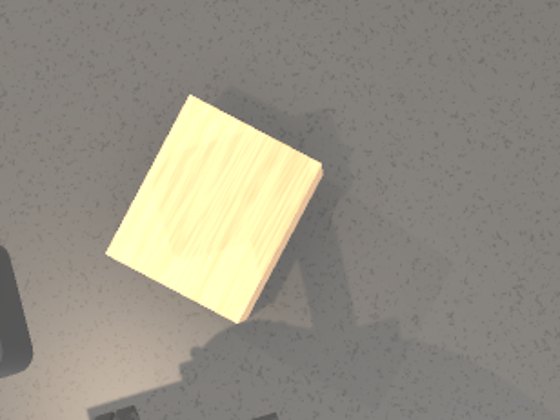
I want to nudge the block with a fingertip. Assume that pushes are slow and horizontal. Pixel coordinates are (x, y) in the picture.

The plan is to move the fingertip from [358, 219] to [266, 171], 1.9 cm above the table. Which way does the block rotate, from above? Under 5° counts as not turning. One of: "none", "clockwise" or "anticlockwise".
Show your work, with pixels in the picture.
In the picture, it goes mostly left.
The center of mass is at [219, 212].
The push's line passes above the center of mass.
Pushing left, above the center of mass, turns it counterclockwise.
Answer: anticlockwise
